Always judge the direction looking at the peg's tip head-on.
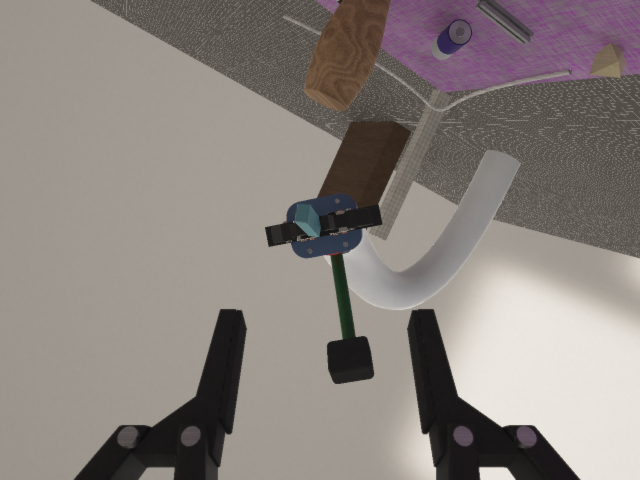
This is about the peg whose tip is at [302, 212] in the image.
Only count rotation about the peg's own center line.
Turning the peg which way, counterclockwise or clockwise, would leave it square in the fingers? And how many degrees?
counterclockwise, 18.5°

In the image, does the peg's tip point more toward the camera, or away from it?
toward
